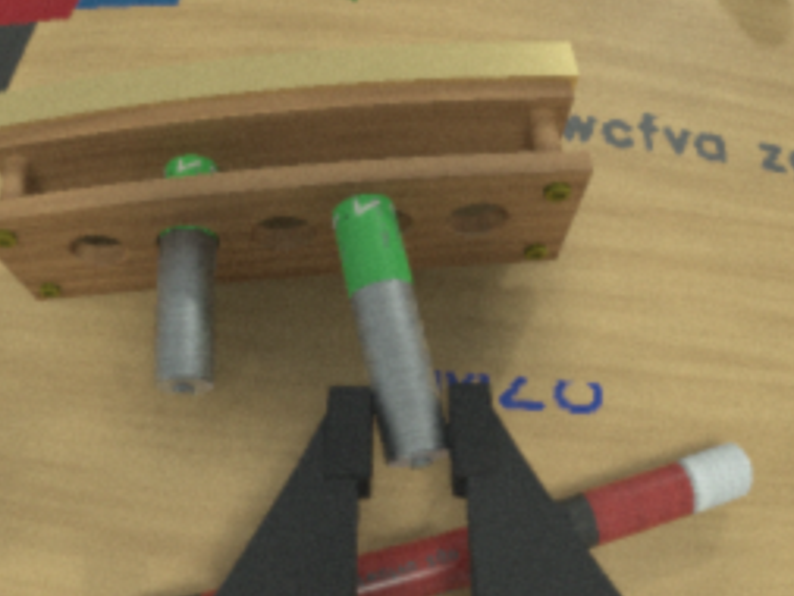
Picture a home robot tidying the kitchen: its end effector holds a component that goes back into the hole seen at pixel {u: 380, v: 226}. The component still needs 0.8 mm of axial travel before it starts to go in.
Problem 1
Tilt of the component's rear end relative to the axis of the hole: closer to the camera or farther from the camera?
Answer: Farther
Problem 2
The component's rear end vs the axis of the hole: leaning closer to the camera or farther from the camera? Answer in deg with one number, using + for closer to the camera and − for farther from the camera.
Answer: -2
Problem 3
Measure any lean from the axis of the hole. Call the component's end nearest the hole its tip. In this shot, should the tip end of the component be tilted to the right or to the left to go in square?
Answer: It should be tilted to the right.
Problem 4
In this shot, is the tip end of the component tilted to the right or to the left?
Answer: It's tilted to the left.
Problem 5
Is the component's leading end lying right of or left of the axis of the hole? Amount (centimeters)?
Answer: Left, 0.3 cm
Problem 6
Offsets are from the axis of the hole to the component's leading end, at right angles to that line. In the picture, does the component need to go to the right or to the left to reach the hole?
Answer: It needs to go to the right.
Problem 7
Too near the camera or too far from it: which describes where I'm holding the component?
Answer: Too near the camera.
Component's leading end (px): (362, 208)
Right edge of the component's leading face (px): (391, 203)
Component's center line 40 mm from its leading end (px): (413, 434)
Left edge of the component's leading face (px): (333, 214)
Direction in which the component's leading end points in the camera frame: [-0.21, -0.93, 0.31]
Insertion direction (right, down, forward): [-0.08, -0.93, 0.35]
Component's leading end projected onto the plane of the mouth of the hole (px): (361, 204)
